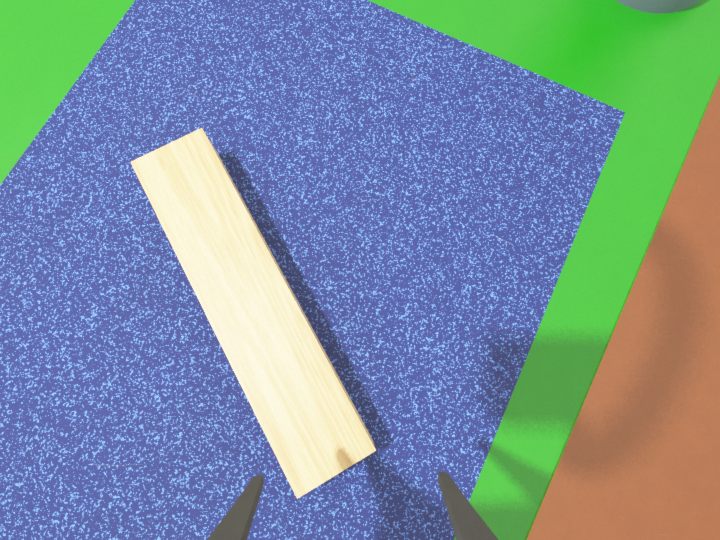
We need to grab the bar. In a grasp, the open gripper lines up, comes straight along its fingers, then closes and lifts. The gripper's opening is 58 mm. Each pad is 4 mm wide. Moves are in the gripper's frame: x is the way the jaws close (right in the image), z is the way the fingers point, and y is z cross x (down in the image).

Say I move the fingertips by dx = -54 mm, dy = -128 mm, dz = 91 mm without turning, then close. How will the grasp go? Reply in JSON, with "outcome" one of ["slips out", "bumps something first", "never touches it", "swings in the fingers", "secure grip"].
{"outcome": "never touches it"}
